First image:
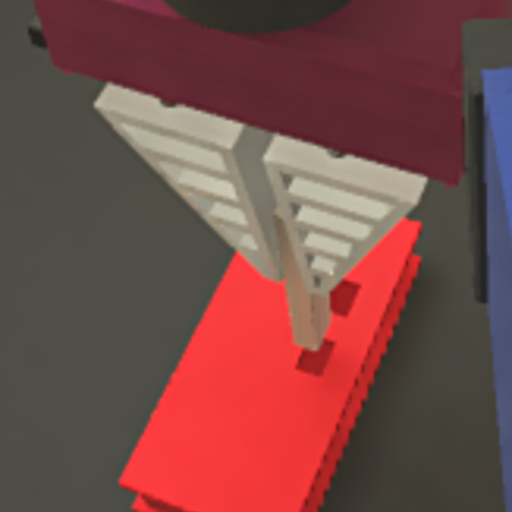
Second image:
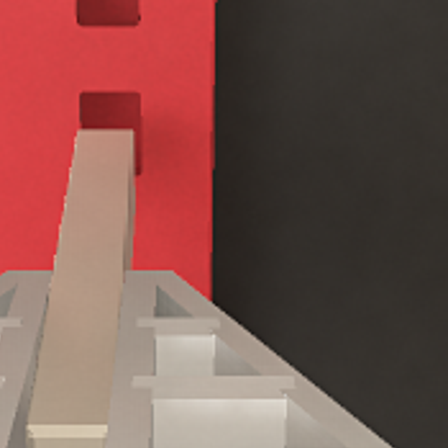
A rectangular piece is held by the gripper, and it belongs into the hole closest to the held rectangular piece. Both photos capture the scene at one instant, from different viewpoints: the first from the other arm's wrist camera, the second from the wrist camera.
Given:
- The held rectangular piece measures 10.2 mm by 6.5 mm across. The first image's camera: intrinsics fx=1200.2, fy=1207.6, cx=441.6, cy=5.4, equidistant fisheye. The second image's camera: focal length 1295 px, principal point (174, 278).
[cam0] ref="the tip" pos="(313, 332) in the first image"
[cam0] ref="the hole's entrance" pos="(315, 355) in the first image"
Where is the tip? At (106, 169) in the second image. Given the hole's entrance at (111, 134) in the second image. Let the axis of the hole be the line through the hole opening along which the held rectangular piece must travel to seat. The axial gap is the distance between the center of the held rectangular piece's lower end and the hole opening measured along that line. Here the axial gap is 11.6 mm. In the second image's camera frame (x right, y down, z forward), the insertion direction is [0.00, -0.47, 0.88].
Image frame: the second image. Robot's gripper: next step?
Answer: It's lined up and straight, so push it straight in.
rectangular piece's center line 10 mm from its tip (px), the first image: (310, 313)
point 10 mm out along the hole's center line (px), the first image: (312, 337)
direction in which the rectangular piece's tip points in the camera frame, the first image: [-0.02, 0.70, 0.71]
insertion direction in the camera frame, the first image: [-0.02, 0.70, 0.71]
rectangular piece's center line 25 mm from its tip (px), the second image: (95, 271)
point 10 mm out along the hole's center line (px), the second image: (107, 167)
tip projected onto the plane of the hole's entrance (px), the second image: (111, 131)
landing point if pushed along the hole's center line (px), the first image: (316, 354)
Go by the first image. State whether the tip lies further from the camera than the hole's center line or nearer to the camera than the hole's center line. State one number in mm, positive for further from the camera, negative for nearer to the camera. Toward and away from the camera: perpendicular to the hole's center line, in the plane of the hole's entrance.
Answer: 0
